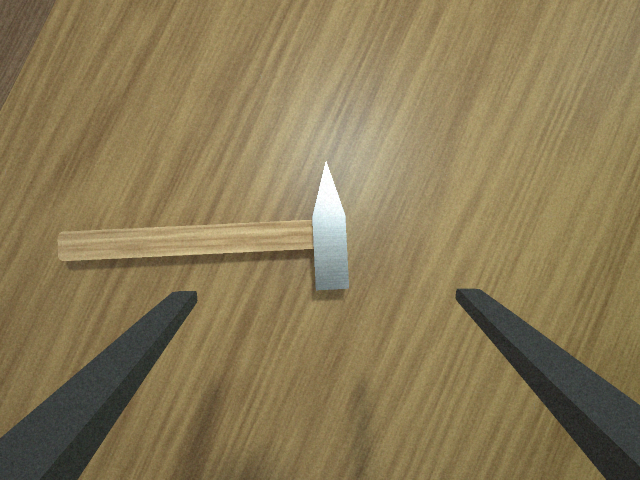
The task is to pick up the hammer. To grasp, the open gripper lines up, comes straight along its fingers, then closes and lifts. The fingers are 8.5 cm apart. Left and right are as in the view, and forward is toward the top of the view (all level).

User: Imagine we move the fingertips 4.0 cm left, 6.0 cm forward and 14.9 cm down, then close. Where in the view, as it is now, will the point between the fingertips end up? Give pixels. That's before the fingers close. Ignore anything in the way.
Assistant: [270, 194]

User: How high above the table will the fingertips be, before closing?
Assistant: 1.6 cm

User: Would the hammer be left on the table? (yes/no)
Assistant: yes

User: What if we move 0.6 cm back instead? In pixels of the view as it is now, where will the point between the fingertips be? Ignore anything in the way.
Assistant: [327, 311]

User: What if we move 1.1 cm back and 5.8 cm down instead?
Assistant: [322, 301]

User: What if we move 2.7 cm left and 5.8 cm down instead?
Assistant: [270, 280]

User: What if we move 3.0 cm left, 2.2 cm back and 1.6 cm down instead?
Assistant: [245, 347]
